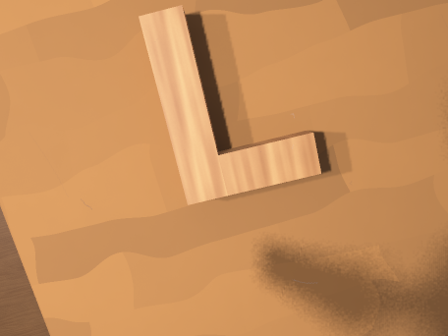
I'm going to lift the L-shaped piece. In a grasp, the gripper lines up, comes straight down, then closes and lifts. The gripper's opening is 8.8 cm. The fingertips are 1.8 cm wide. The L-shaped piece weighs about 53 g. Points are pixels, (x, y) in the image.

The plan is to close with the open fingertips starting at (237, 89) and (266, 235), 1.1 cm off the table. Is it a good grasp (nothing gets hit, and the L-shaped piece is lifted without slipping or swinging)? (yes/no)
yes
